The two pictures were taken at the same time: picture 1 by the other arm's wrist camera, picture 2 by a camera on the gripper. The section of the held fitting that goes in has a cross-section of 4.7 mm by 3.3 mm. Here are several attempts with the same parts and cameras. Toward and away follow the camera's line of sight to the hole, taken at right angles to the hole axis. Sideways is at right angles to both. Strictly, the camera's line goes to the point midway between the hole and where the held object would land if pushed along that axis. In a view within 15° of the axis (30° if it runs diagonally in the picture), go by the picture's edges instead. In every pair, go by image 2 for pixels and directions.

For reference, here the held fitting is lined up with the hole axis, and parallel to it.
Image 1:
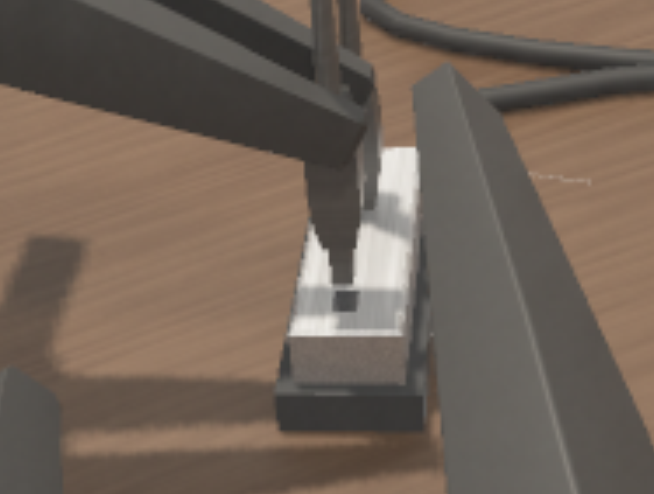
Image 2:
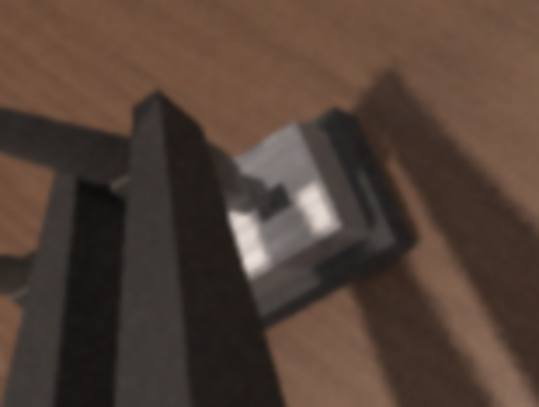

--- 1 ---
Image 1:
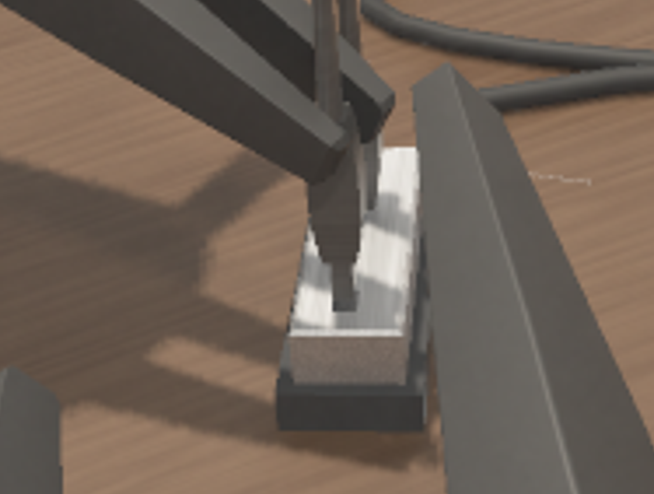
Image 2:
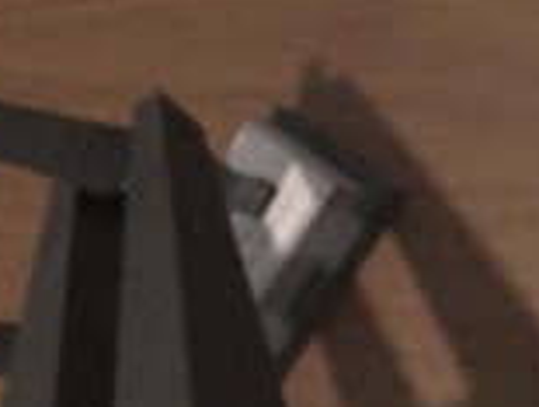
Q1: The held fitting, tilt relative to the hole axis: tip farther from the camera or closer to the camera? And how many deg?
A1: 0 degrees
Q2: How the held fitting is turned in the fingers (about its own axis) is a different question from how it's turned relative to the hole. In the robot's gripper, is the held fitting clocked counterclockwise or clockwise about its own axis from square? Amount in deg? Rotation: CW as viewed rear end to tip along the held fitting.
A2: 28 degrees counterclockwise
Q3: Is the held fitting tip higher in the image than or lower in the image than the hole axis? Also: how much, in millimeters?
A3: 0 mm

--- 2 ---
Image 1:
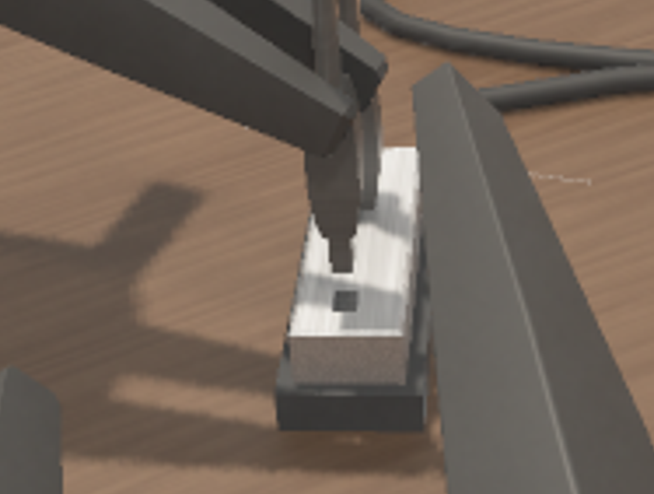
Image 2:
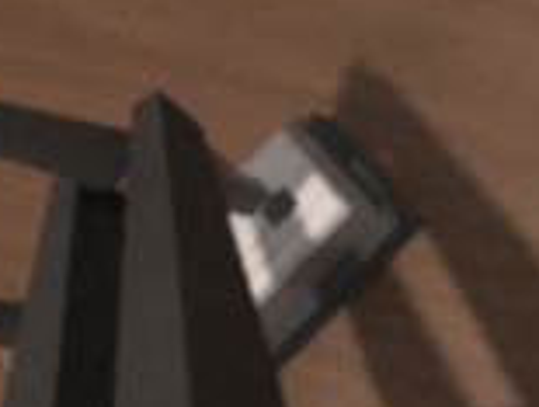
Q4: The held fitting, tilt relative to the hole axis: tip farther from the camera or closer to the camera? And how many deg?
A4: 0 degrees
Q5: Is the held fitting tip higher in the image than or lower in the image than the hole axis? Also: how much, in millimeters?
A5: 0 mm

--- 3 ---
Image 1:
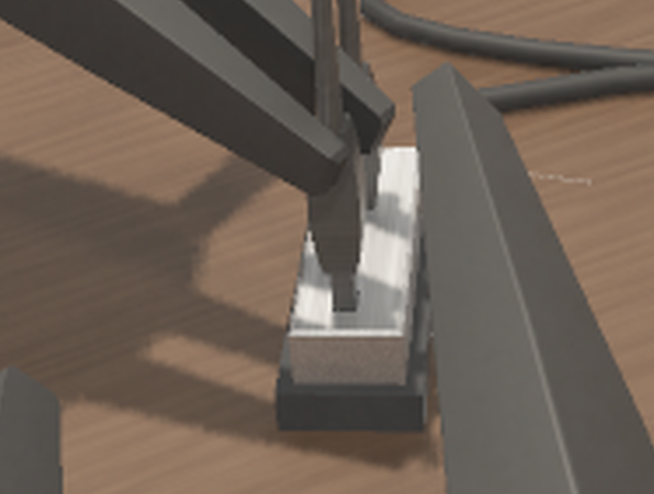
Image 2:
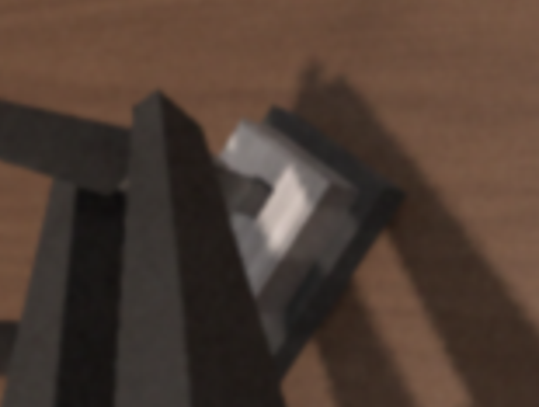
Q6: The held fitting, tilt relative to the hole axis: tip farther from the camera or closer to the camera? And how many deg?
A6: 0 degrees
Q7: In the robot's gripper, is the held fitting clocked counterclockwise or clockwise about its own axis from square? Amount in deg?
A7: 28 degrees counterclockwise
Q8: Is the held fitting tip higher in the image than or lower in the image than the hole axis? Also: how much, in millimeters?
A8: 0 mm

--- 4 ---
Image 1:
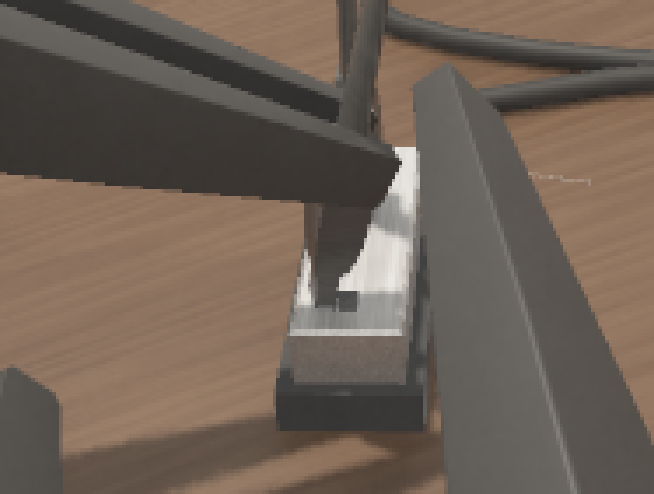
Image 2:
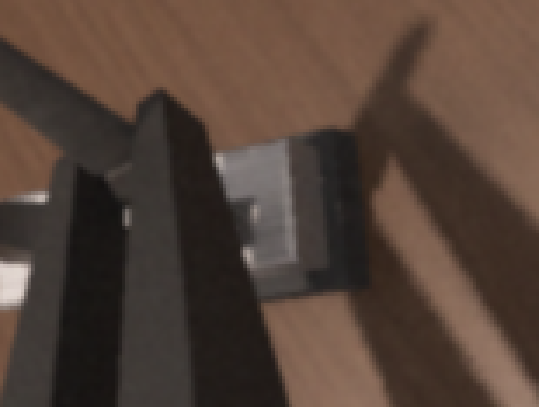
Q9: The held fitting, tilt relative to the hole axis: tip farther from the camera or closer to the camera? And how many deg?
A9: 0 degrees
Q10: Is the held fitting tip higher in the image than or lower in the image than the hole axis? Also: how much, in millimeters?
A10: 4 mm lower

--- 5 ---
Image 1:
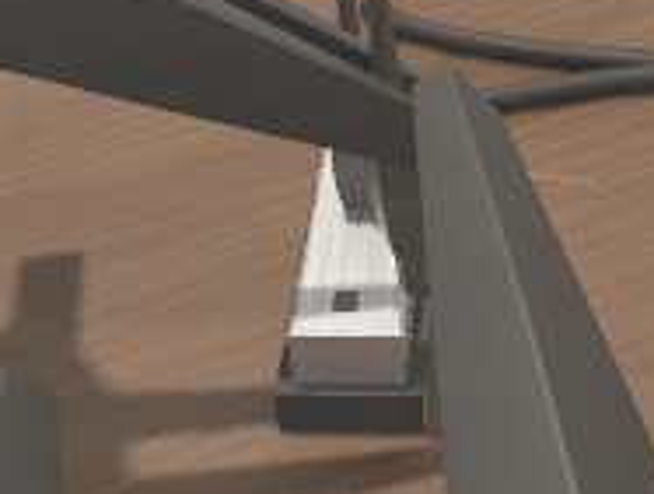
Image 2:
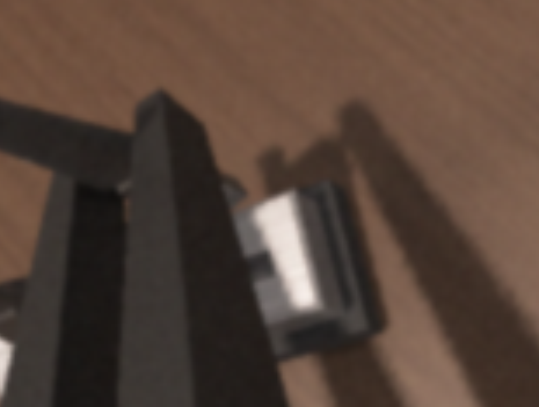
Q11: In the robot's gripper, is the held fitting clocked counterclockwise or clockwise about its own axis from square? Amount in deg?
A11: 11 degrees counterclockwise
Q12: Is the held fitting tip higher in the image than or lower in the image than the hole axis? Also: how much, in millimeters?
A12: 8 mm higher
